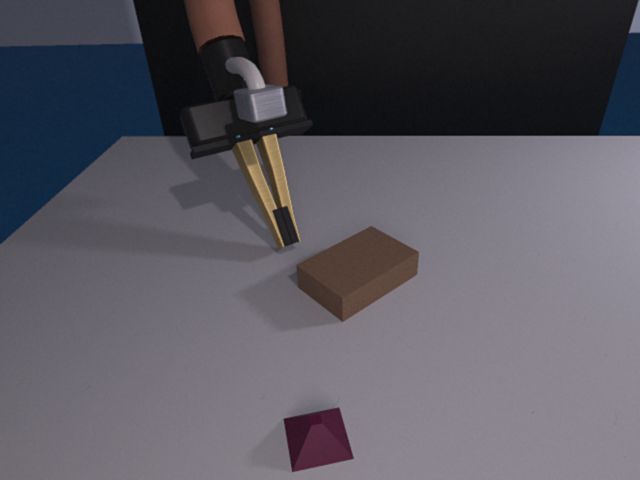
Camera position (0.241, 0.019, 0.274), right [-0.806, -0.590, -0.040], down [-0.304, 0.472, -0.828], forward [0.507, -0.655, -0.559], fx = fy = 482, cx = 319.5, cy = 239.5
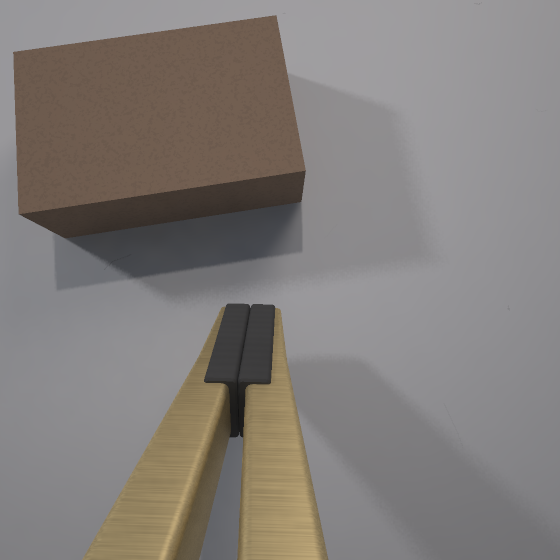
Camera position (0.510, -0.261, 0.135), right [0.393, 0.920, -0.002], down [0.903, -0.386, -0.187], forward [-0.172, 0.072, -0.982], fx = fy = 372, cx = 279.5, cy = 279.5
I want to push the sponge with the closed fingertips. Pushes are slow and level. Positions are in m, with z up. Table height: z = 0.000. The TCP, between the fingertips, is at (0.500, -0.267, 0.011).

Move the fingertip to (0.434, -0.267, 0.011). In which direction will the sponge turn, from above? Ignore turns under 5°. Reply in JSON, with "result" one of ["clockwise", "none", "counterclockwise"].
{"result": "none"}

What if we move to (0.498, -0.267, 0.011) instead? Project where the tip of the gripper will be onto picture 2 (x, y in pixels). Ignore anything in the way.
(249, 325)

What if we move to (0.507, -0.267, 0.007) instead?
(259, 350)
